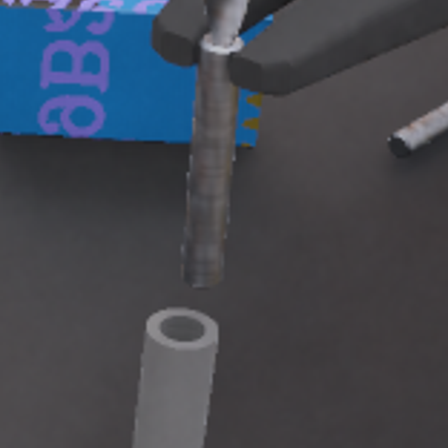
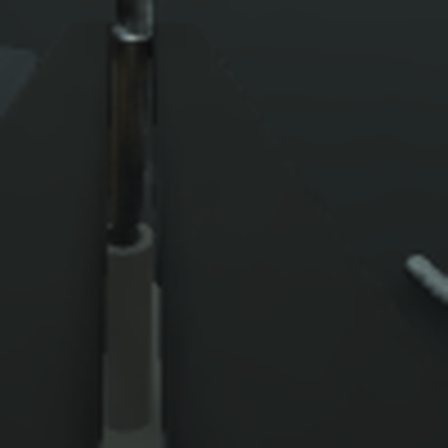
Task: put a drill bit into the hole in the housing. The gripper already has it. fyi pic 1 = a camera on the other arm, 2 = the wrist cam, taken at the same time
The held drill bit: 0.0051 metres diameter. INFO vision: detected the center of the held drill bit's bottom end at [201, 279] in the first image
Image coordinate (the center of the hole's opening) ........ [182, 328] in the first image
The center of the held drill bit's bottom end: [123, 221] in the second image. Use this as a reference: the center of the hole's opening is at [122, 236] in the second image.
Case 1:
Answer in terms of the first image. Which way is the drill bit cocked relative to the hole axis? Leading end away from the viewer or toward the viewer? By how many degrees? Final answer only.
1° toward
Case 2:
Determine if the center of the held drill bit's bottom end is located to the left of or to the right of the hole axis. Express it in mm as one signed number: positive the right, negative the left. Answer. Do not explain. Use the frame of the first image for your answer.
+2
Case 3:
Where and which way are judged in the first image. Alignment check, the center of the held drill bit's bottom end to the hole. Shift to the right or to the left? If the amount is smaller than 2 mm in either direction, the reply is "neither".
neither
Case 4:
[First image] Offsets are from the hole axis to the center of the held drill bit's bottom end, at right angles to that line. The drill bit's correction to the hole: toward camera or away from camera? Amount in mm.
Toward camera, 3 mm.
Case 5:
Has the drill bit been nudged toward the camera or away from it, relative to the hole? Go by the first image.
Away from it
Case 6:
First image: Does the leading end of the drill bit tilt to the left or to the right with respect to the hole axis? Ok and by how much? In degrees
2° right
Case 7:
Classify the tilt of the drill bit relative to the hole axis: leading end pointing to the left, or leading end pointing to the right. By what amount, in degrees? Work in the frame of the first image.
2° right
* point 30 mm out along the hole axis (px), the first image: [209, 115]
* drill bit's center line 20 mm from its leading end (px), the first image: [213, 135]
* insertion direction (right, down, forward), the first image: [0.00, 0.80, 0.60]
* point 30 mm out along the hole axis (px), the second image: [122, 66]
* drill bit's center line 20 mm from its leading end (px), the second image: [129, 107]
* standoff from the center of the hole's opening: 5 mm
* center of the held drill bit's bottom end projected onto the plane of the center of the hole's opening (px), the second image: [123, 250]
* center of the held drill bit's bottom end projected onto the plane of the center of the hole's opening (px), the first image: [196, 316]
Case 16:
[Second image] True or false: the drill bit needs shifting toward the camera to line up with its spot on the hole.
False
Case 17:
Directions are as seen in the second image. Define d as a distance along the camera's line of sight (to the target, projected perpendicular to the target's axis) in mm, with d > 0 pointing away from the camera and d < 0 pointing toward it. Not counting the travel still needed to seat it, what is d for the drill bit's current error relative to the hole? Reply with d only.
-3
